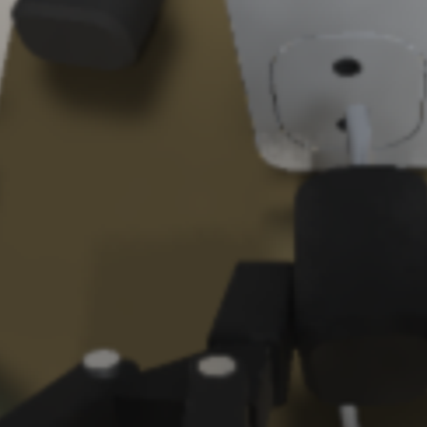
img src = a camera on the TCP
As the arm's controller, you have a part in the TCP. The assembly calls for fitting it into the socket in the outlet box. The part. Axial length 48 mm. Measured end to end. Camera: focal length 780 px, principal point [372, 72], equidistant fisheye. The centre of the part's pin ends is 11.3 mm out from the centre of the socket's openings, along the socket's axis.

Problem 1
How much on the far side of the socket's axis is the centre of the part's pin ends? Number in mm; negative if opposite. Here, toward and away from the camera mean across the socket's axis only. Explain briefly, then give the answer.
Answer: Tip at [358, 141], socket at [348, 97]
Gap along the axis ≈ 11.3 mm
Pushed straight in, it lands at [357, 95]
Its miss has a component of 1.9 px to the near side
Scale that way ≈ 3.02 px/mm
Offset = 1.9 / 3.02 = 0.6 mm
So: -0.6
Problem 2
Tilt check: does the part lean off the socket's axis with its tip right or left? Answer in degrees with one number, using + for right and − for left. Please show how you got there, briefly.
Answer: Tip at [358, 141]
30 mm back along its center line: [366, 279]
If it were straight, that would be at [360, 284]
The difference has a component of 6.2 px right
At about 5.85 px/mm, that's 6.2 / 5.85 = 1.1 mm
Its rear end leans asin(1.1 / 30) = 2° that way, so its tip points left
So: -2
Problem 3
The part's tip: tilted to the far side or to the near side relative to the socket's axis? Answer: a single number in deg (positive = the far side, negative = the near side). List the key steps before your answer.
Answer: Tip at [358, 141]
30 mm back along its center line: [366, 279]
If it were straight, that would be at [360, 284]
The difference has a component of 4.8 px to the near side
At about 2.35 px/mm, that's 4.8 / 2.35 = 2.0 mm
Its rear end leans asin(2.0 / 30) = 4° that way, so its tip points to the far side
So: 4
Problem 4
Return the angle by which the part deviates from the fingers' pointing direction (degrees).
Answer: 37
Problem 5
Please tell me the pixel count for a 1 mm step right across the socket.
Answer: 4.9
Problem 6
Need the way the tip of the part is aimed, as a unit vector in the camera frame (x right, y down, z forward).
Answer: [-0.06, -0.73, 0.68]
